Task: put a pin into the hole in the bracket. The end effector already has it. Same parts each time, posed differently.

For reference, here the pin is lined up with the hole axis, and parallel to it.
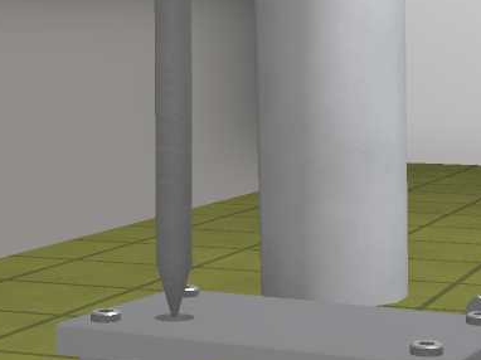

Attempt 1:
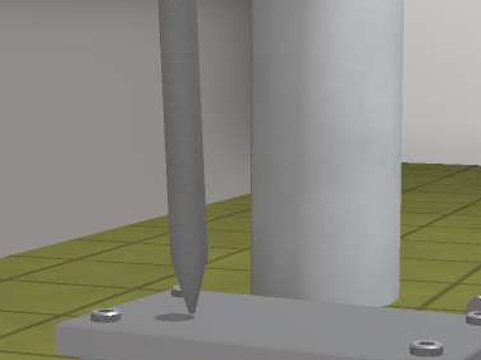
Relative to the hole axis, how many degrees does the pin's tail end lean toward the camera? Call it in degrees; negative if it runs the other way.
-1
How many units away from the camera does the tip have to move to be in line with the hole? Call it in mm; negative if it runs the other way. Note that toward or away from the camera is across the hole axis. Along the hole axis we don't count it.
8.5
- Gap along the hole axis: 2.3 mm

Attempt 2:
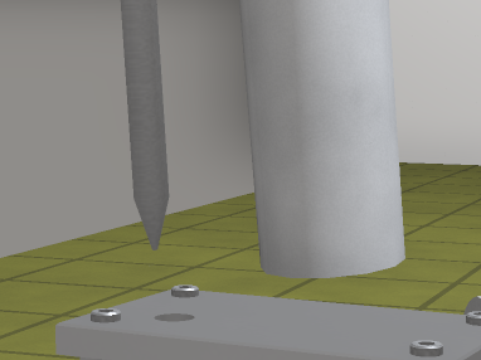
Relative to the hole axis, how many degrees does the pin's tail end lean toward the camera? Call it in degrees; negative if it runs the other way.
1
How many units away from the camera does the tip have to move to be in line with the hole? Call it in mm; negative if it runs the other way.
-6.7
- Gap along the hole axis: 9.8 mm

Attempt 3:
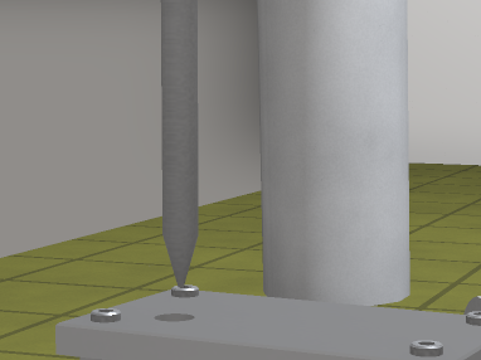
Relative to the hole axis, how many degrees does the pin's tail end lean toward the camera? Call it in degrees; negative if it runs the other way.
0
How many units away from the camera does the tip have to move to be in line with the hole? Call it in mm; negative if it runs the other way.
-2.1
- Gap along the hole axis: 4.4 mm

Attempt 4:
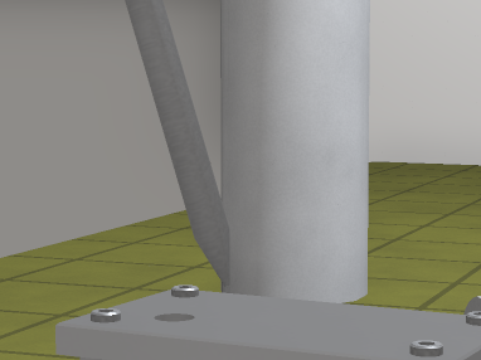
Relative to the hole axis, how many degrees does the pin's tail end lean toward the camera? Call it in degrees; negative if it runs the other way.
-6
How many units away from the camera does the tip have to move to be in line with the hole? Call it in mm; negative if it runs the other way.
2.8
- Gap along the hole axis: 5.5 mm

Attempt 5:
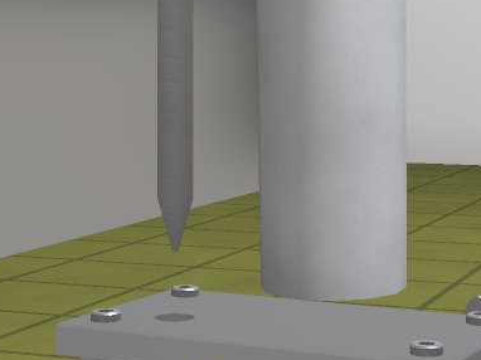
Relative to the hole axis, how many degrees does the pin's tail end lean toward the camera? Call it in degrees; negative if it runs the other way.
0
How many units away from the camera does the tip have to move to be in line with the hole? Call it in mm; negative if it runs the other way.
-3.3
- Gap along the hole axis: 10.0 mm
